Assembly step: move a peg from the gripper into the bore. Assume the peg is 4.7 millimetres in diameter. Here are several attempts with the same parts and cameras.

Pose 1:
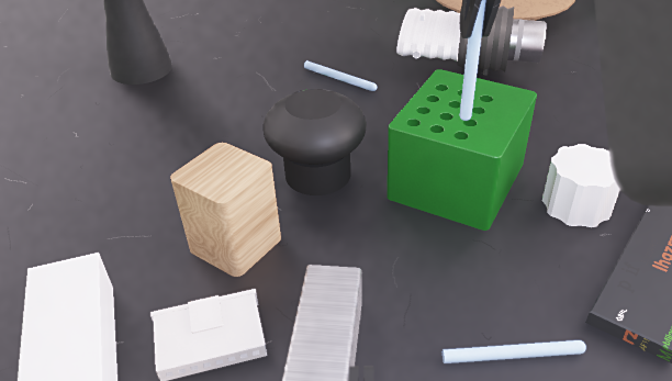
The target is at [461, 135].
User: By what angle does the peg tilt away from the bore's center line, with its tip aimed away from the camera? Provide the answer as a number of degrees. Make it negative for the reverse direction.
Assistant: 0.0
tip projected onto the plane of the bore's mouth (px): [463, 134]
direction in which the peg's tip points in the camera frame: [0.01, 0.76, 0.65]

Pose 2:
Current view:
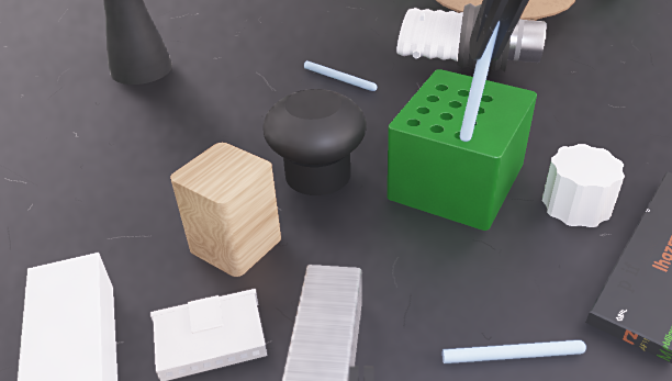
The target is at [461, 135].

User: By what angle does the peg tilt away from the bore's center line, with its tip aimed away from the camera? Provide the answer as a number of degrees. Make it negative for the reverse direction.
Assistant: -2.3
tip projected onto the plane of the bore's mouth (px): [464, 142]
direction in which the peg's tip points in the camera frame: [-0.09, 0.77, 0.63]
